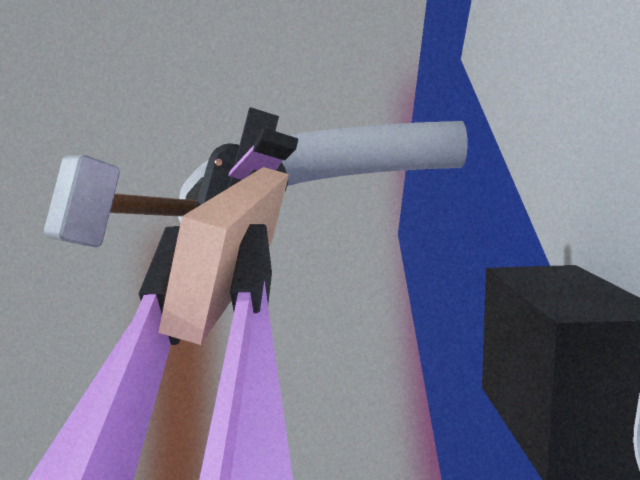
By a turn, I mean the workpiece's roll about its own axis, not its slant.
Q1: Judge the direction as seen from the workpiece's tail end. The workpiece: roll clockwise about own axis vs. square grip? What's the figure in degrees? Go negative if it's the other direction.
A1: 17
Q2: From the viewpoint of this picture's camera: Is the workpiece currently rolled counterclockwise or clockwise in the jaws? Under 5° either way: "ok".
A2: clockwise
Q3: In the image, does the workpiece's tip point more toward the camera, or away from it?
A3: away
